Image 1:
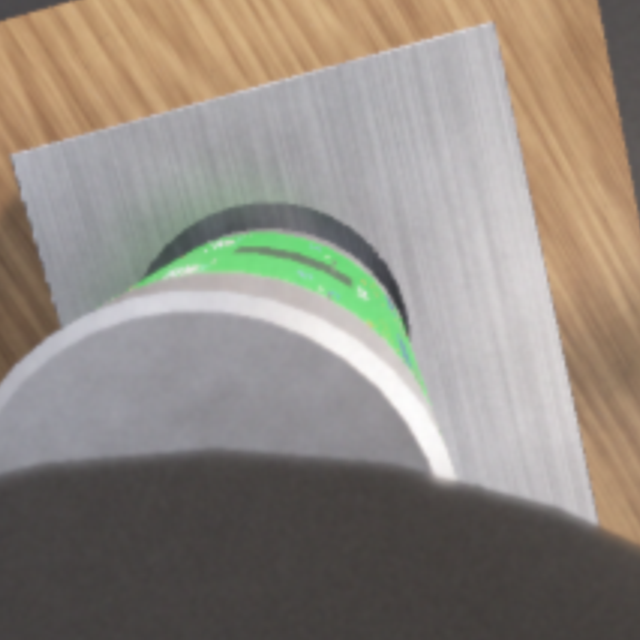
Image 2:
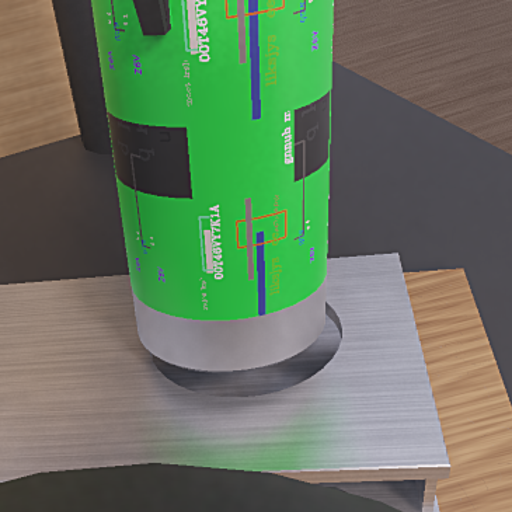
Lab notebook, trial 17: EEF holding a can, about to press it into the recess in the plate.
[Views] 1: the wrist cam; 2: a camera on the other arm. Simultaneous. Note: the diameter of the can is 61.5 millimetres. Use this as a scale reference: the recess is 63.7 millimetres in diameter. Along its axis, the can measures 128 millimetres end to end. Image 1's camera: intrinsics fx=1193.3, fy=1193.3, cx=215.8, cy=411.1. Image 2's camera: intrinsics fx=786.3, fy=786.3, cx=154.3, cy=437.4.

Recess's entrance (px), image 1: (268, 346)
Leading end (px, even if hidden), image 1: (269, 368)
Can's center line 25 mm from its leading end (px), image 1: (261, 389)
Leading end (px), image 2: (230, 325)
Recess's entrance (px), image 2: (243, 334)
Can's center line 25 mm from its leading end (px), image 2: (226, 255)
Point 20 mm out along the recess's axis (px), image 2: (239, 283)
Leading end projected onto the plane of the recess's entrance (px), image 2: (231, 333)
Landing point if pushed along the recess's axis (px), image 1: (268, 365)
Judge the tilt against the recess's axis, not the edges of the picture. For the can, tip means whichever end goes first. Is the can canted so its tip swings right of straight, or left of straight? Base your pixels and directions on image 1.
Right
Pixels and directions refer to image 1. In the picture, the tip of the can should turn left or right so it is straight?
left
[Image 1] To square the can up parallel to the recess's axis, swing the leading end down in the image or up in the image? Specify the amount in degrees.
0 deg
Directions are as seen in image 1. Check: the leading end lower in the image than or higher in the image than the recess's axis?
Lower
